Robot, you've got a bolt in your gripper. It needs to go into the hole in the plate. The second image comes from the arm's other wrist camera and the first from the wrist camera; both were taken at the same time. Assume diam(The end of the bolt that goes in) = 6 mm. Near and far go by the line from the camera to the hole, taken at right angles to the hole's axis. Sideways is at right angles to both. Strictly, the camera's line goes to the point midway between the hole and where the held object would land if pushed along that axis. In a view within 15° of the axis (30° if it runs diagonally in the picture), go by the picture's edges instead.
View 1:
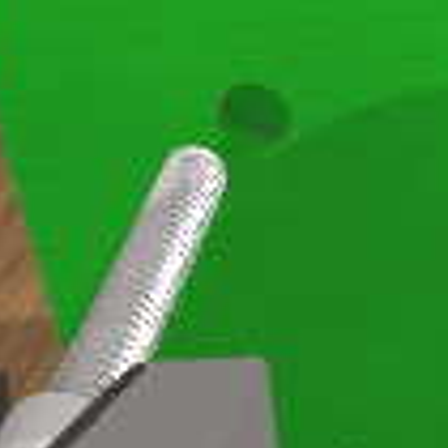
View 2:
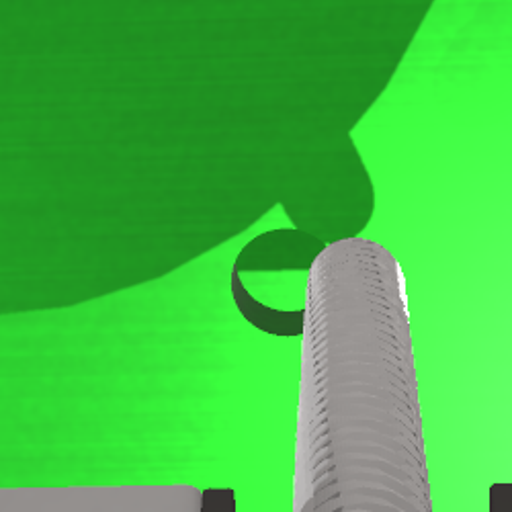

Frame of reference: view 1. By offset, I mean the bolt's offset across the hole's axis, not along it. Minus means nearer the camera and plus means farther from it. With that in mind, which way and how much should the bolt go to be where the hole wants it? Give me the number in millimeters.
-4 mm

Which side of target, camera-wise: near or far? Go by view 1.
Far.

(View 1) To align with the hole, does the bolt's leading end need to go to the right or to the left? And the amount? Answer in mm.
right, 3 mm

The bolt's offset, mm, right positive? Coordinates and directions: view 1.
-3 mm
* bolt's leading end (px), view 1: (197, 172)
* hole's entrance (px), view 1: (253, 117)
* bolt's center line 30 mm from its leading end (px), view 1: (105, 364)
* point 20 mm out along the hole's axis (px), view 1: (206, 224)
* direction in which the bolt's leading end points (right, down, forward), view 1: [0.06, -0.50, 0.86]
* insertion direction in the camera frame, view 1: [0.06, -0.50, 0.86]
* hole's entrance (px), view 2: (286, 282)
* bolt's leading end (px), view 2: (355, 282)
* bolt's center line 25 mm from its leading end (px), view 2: (360, 462)
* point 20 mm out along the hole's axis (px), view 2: (274, 406)
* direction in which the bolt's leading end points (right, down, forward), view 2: [0.03, -0.09, 1.00]
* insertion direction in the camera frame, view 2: [0.03, -0.09, 1.00]
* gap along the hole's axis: 7 mm
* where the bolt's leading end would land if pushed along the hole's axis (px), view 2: (354, 249)
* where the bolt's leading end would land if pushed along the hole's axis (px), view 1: (212, 139)
